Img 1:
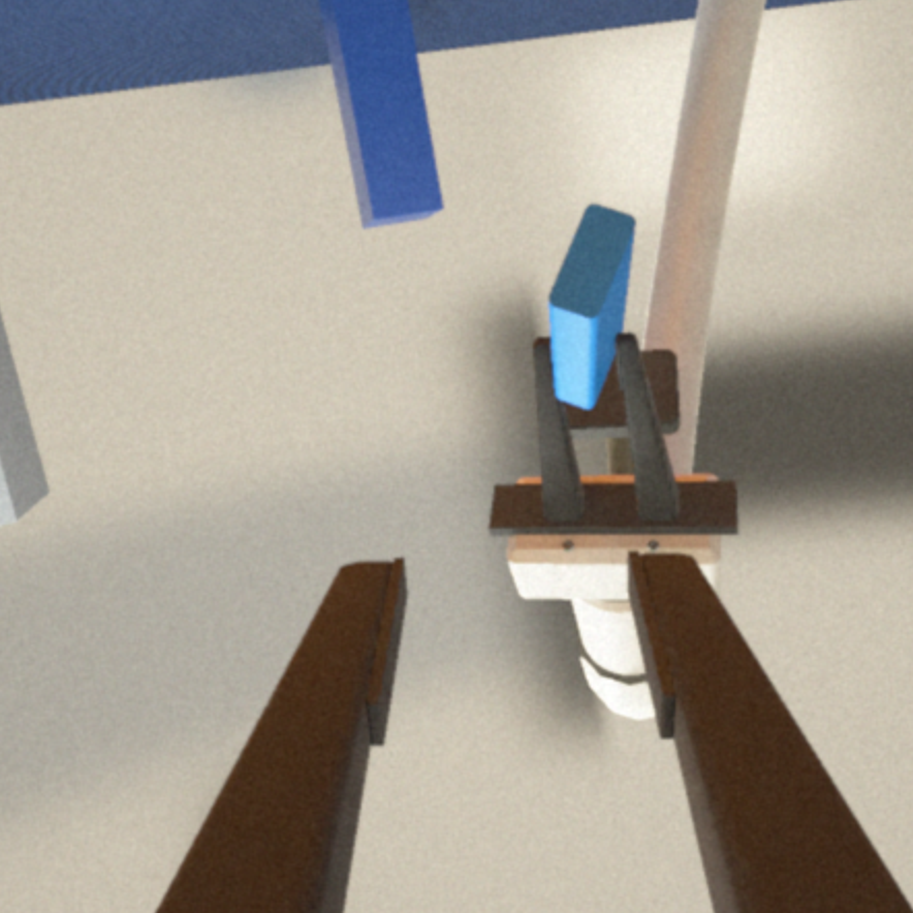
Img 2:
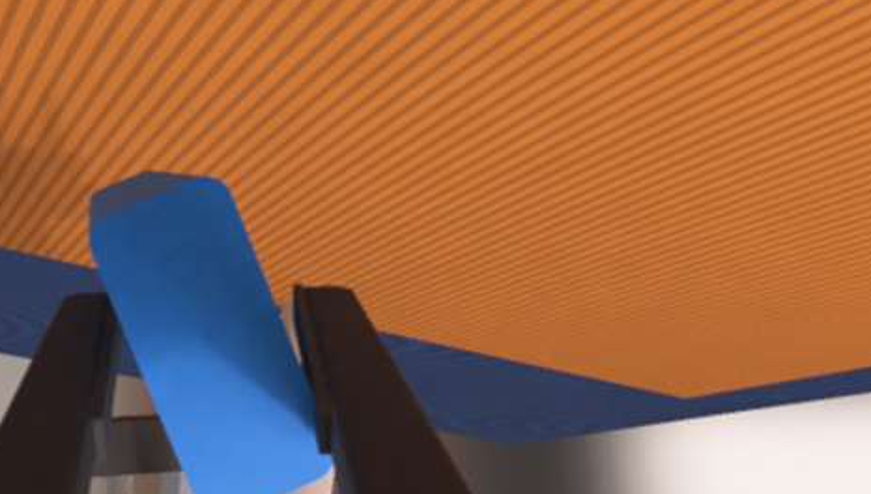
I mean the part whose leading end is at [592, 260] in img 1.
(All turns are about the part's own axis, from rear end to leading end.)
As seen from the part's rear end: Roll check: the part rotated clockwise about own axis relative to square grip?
no
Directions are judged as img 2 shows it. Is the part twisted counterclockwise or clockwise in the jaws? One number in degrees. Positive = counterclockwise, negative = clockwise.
20
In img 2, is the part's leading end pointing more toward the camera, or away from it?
away
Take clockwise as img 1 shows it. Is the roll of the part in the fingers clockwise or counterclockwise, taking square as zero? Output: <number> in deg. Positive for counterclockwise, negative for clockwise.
-20
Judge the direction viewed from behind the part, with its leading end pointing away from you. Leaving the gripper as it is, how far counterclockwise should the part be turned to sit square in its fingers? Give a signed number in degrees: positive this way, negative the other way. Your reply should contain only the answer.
-20
